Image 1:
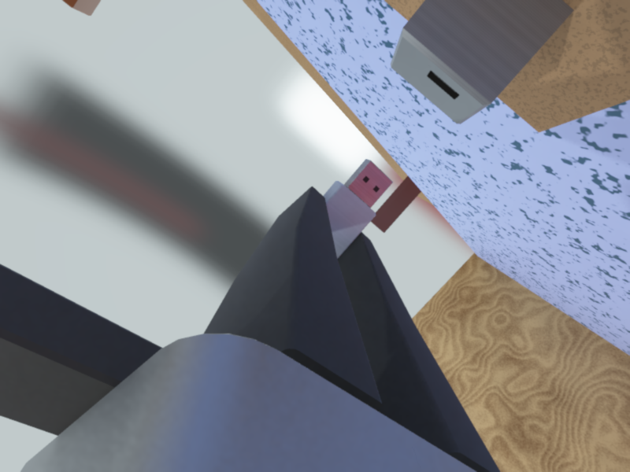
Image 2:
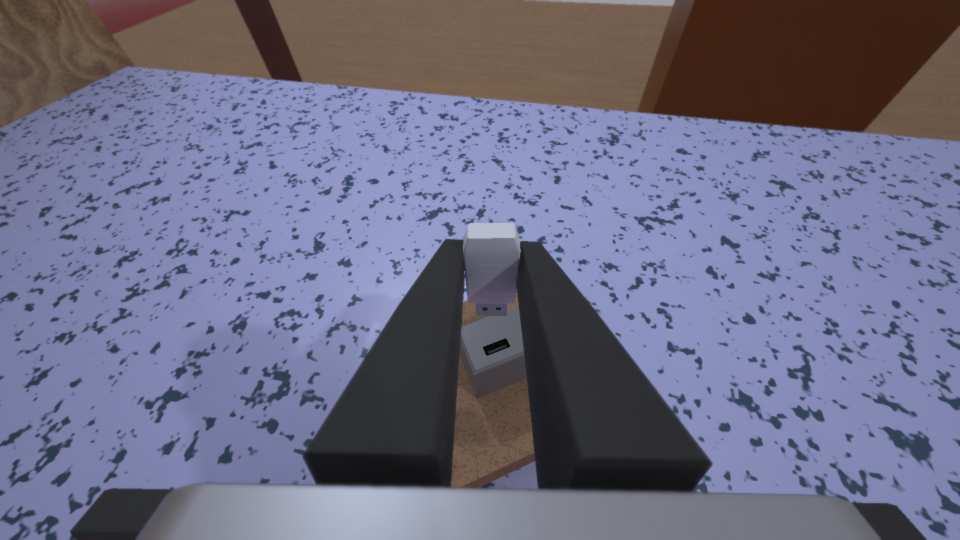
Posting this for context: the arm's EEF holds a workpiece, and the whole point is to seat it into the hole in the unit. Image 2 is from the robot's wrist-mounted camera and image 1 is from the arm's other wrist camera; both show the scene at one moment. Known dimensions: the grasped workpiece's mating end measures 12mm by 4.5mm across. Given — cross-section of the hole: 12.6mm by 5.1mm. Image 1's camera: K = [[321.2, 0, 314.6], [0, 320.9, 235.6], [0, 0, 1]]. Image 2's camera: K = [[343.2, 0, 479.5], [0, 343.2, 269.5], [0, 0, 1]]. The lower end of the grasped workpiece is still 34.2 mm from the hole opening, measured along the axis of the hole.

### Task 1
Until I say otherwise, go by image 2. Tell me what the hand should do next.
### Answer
Twist the workpiece 22.9 degrees anticlockwise, as seen from its back end. Shift the workpiece 2.3 mm to the right and 1.1 mm further from the camera. Then push it straight in.
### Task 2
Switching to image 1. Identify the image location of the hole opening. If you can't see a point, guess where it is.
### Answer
(442, 85)
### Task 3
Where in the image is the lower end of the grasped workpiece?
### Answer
(379, 170)
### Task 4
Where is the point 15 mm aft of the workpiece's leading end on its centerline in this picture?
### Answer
(351, 203)
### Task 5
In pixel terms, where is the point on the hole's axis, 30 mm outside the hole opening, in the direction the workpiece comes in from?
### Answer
(382, 156)
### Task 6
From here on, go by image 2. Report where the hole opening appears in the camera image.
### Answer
(496, 346)
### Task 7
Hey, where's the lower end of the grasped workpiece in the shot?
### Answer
(491, 311)
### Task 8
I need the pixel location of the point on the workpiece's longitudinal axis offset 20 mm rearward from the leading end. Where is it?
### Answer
(491, 282)
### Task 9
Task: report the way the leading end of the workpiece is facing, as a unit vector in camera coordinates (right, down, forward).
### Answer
[0.03, 0.62, 0.79]
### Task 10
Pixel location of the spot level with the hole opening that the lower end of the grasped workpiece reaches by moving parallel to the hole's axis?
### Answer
(491, 348)
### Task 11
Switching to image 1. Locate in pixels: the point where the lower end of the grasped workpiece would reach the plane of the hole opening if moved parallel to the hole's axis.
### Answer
(448, 90)
